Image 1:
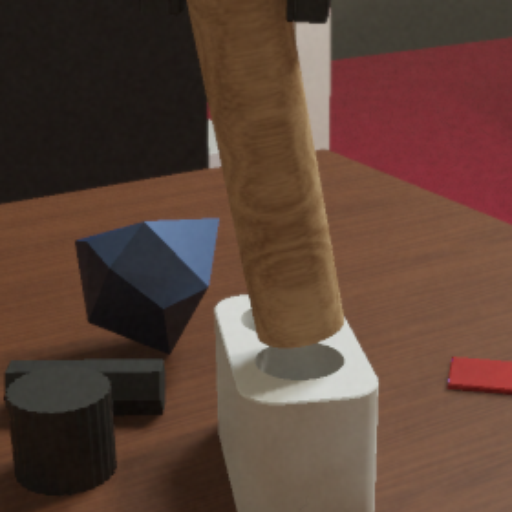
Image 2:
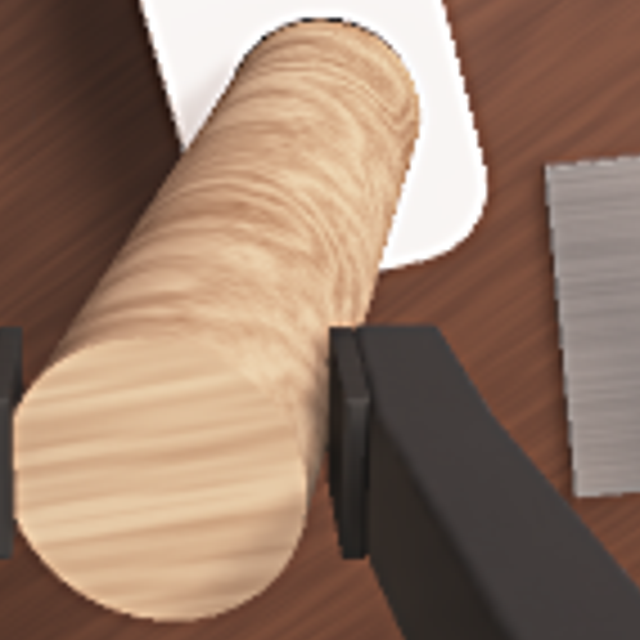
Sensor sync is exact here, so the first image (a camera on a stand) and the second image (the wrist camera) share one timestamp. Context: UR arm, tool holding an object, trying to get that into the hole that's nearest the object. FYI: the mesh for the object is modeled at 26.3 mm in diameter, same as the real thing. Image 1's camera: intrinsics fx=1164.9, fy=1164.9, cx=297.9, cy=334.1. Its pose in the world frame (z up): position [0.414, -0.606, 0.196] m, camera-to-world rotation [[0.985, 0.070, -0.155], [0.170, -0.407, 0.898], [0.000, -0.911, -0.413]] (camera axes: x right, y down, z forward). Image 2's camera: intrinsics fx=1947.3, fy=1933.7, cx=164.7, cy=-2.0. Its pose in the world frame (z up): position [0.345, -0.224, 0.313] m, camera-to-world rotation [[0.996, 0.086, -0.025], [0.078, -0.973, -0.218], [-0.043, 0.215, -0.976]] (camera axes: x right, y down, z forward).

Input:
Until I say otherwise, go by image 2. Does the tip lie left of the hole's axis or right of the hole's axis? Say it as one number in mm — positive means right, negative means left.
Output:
+0.4

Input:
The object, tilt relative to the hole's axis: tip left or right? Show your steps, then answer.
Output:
Tip at (324, 113)
50 mm back along its center line: (264, 243)
If it were straight, that would be at (340, 234)
The difference has a component of 77.2 px left
At about 8.94 px/mm, that's 77.2 / 8.94 = 8.6 mm
Its rear end leans asin(8.6 / 50) = 10° that way, so its tip points right
=> right
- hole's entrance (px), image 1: (299, 360)
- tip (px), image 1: (300, 327)
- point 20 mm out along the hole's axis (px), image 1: (299, 298)
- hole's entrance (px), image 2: (321, 107)
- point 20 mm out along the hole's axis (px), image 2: (326, 148)
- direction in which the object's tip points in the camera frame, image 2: [0.21, -0.24, 0.95]
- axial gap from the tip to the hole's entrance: 9.7 mm
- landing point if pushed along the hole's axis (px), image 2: (321, 94)
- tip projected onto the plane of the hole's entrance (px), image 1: (300, 357)
